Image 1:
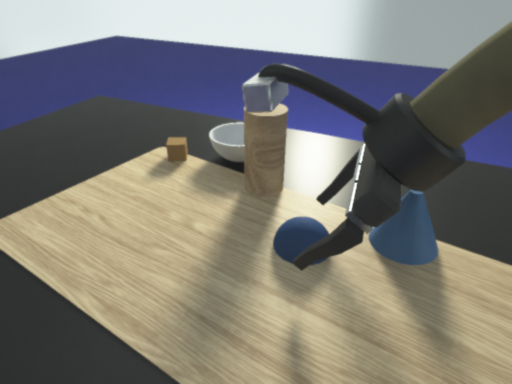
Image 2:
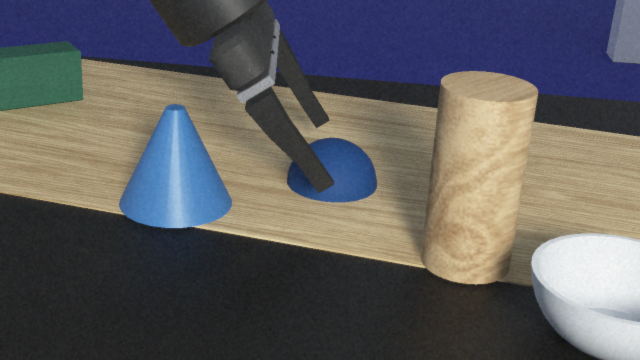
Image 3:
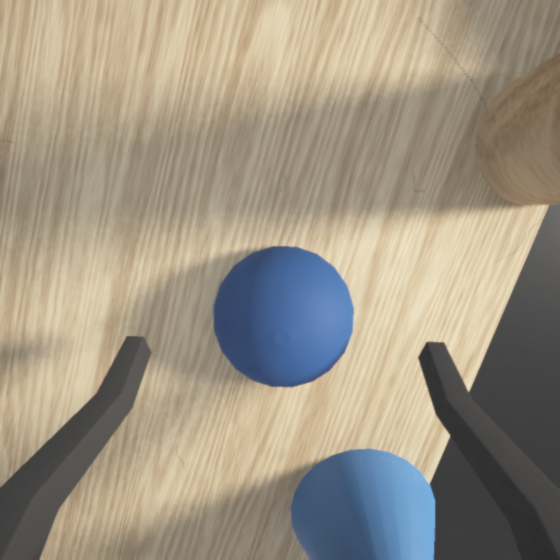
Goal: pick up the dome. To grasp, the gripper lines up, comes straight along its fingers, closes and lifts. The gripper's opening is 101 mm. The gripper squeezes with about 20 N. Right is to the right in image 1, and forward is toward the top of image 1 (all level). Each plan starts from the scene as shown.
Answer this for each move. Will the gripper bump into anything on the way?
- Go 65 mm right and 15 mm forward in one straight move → No.
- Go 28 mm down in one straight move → Yes.
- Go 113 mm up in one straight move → No.
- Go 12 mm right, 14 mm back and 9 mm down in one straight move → No.
